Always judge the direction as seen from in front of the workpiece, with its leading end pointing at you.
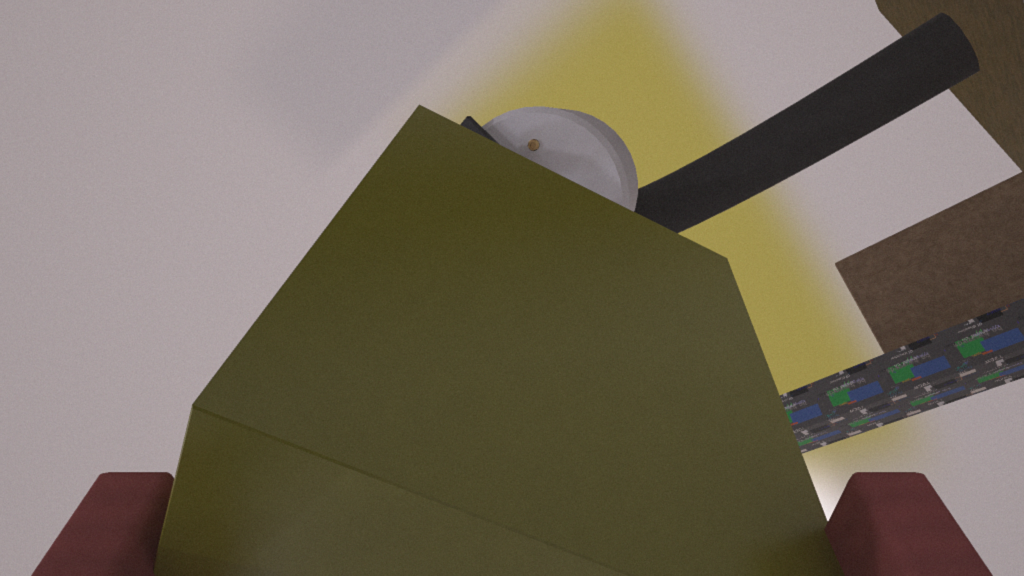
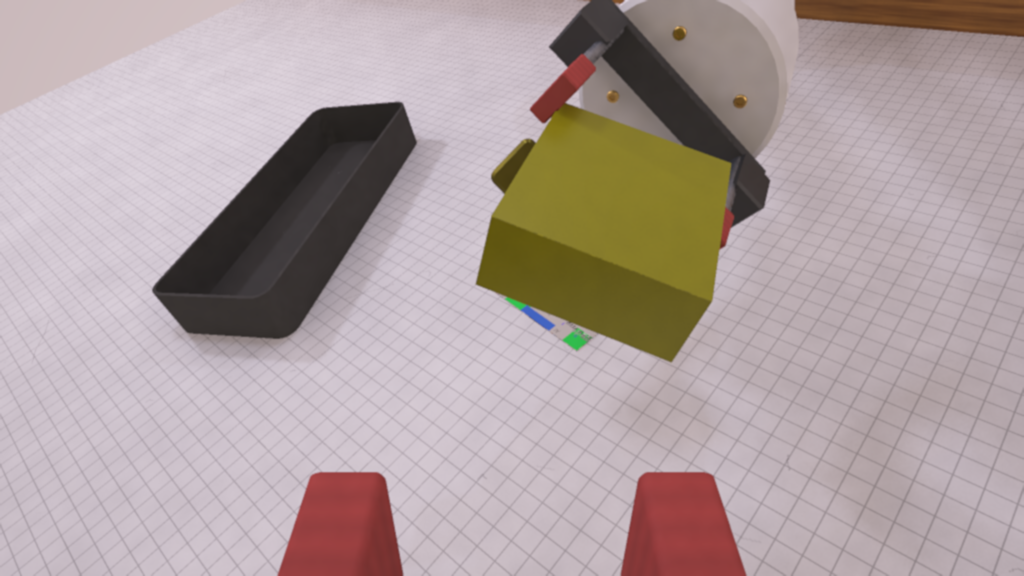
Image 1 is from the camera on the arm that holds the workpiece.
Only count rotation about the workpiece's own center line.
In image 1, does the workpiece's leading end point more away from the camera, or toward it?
Away
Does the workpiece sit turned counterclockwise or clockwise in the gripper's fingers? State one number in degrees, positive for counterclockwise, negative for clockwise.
26
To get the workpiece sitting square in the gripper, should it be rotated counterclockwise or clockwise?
Clockwise
